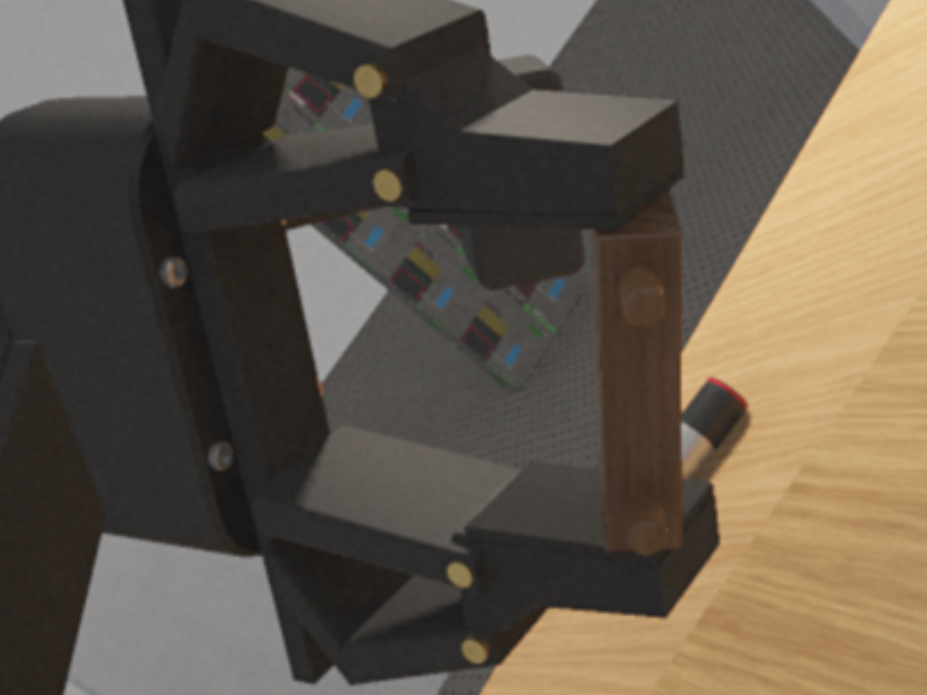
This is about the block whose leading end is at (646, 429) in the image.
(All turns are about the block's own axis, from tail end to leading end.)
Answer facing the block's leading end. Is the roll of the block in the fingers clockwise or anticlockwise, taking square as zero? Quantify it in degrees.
clockwise, 5.1°

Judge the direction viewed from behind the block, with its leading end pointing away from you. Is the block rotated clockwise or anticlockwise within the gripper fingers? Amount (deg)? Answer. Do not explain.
anticlockwise, 5.1°
